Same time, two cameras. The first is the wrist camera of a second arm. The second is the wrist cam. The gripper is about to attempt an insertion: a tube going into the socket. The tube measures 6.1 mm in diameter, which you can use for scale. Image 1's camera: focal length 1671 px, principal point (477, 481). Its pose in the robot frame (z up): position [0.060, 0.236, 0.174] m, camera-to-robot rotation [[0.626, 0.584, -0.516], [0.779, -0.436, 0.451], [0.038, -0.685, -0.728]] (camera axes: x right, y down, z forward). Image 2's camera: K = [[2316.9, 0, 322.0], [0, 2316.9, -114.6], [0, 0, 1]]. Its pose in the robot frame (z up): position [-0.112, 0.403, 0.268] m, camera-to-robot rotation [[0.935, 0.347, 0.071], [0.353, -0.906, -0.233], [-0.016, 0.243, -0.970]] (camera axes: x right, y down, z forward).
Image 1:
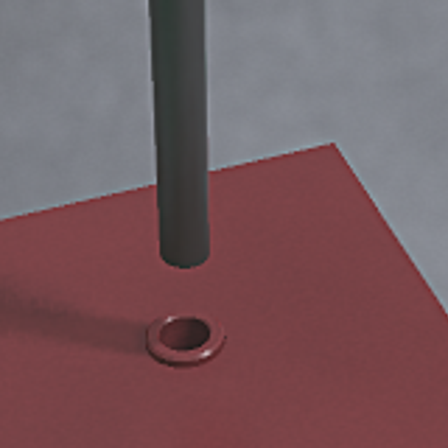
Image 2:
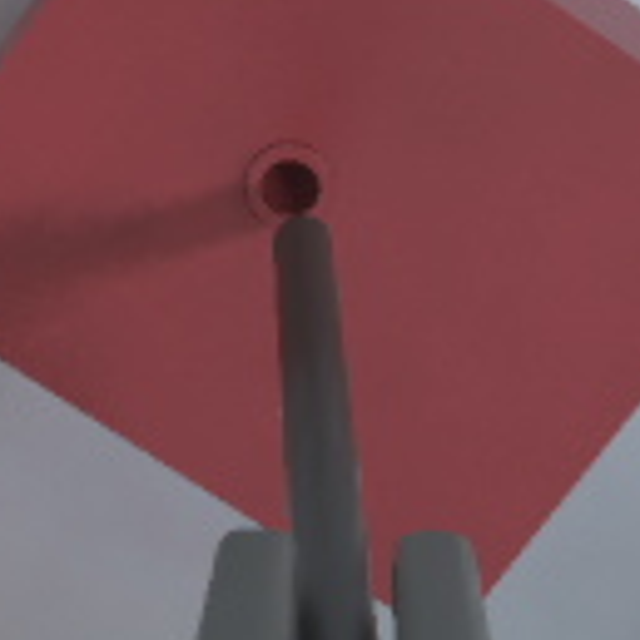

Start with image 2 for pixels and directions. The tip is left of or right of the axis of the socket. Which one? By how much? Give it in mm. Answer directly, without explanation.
1.8 mm right

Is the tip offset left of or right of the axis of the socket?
right

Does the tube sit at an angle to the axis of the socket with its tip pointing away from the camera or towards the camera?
away

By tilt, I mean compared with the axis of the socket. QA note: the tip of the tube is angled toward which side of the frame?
Left

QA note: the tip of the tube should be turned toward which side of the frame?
Right
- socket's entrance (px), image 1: (184, 332)
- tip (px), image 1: (184, 252)
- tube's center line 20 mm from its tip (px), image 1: (180, 115)
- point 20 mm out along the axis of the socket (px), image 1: (169, 208)
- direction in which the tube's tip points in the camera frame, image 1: [-0.10, 0.68, 0.72]
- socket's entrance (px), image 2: (289, 189)
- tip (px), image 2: (302, 242)
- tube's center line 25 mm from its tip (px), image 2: (310, 337)
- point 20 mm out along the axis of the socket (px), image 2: (283, 262)
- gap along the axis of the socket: 14.2 mm
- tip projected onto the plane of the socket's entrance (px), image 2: (305, 191)
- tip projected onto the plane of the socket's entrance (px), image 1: (194, 338)
